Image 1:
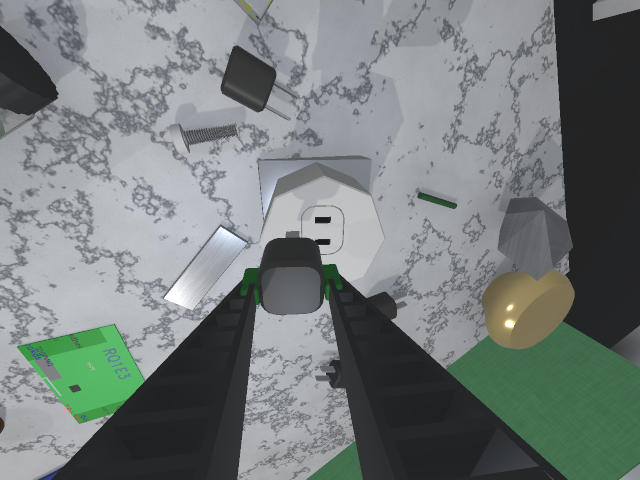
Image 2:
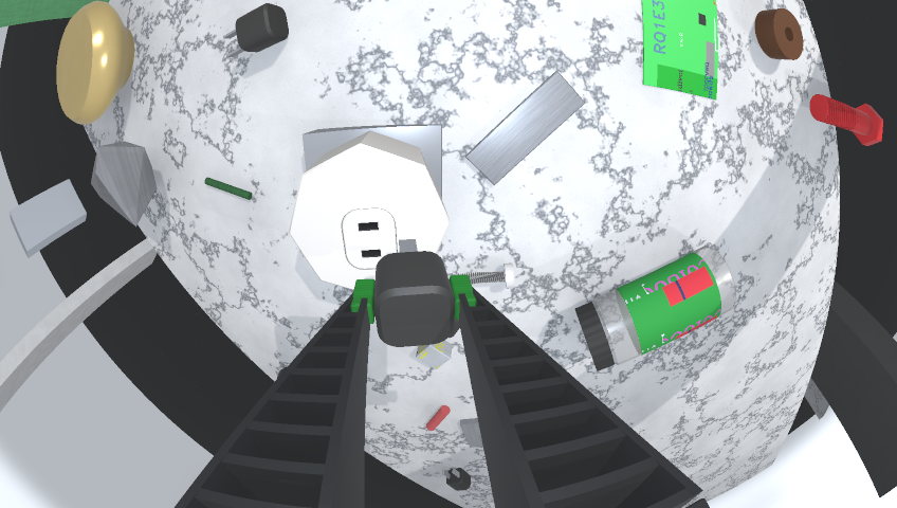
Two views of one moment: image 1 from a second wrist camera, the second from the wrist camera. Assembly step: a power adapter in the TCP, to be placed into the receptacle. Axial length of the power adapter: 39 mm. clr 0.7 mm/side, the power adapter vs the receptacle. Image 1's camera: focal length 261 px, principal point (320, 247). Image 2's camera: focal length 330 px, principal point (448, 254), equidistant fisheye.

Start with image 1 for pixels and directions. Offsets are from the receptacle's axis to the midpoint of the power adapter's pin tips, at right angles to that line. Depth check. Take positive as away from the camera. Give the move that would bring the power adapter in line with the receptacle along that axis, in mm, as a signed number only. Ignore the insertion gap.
+2.1
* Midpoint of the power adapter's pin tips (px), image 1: (293, 244)
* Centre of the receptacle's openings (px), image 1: (322, 231)
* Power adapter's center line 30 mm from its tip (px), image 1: (292, 278)
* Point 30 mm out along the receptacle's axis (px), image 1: (330, 258)
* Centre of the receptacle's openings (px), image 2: (369, 240)
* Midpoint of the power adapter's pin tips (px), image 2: (407, 255)
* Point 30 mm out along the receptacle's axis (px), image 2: (363, 277)
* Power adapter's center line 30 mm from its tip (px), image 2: (413, 303)
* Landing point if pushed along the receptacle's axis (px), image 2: (406, 238)
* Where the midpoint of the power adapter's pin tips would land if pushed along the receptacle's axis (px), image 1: (293, 232)
